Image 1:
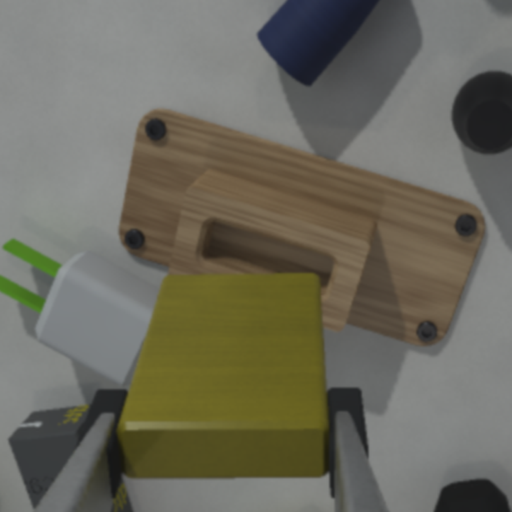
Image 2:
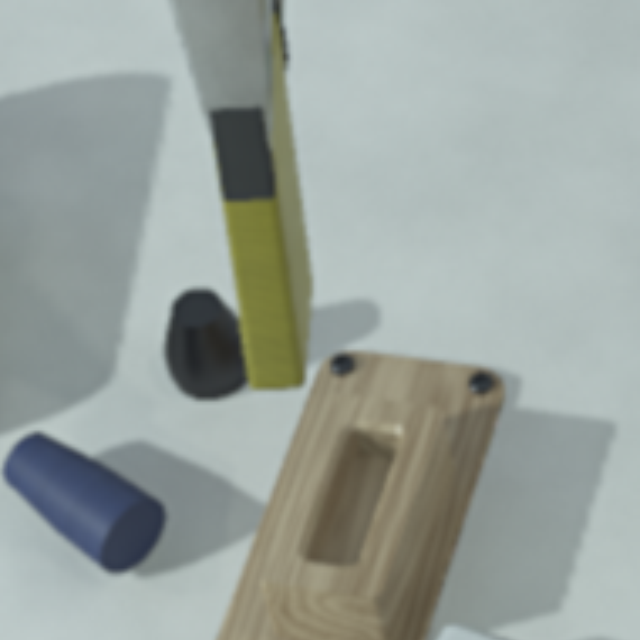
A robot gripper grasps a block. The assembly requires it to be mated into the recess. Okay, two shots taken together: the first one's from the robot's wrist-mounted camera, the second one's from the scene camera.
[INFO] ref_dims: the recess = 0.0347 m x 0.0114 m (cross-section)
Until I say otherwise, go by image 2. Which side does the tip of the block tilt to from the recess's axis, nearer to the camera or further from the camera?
nearer
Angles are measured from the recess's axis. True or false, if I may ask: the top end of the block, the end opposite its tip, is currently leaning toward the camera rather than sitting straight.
False
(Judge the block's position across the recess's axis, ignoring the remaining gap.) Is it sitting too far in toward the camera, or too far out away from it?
Too far out away from it
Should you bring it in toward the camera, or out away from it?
In toward the camera
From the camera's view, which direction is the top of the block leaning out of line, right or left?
Right
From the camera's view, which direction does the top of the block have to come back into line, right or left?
Left
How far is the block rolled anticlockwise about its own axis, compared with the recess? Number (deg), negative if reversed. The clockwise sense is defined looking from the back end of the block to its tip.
15
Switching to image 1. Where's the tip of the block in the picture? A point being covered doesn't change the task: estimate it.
[241, 295]
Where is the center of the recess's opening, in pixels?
[265, 260]
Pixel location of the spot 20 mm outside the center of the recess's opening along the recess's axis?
[249, 286]
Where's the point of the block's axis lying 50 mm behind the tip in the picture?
[228, 405]
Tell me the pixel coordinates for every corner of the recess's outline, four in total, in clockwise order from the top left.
[207, 220], [335, 260], [323, 300], [198, 261]
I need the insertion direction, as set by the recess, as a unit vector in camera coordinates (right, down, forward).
[0.21, -0.46, 0.86]
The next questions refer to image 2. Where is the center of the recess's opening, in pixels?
[352, 492]
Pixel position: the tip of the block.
[282, 336]
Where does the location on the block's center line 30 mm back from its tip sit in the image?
[265, 216]
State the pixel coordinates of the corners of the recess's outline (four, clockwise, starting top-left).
[349, 423], [402, 430], [355, 563], [301, 556]
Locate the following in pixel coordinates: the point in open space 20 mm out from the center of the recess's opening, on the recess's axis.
[338, 432]
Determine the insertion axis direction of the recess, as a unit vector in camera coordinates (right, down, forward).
[0.05, 0.66, 0.75]
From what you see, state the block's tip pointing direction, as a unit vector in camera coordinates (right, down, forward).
[0.02, 0.78, 0.62]
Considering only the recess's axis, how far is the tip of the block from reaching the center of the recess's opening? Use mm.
46.4 mm
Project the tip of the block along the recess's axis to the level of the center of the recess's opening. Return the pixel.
[318, 479]
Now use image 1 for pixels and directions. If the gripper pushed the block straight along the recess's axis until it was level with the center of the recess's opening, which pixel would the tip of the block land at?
[281, 234]
